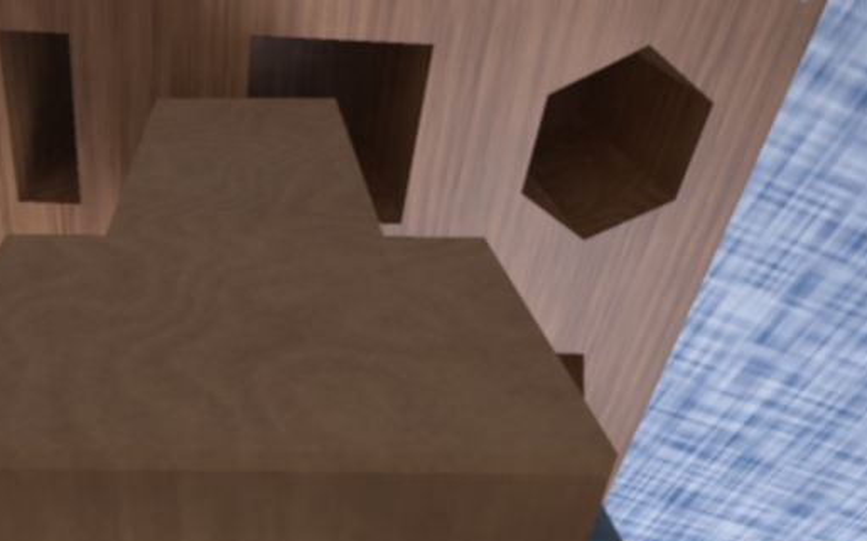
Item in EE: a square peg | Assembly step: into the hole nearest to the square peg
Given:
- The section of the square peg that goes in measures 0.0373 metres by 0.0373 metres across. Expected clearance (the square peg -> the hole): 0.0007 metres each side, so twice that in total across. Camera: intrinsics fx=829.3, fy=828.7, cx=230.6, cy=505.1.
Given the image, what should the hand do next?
Swing the square peg's back end 2.6 deg away from the camera, pivoting on its tip. Twist it 2.7 deg clockwise, as seen from its back end. Move the square peg 21 mm right and 4 mm toward the camera. Then guide it straight in.
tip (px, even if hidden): (245, 188)
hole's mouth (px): (331, 136)
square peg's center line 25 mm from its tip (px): (244, 227)
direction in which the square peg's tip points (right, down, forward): [0.02, -0.62, 0.79]
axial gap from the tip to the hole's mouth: 8 mm
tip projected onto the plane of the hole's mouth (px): (244, 176)
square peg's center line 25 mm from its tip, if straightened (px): (247, 232)
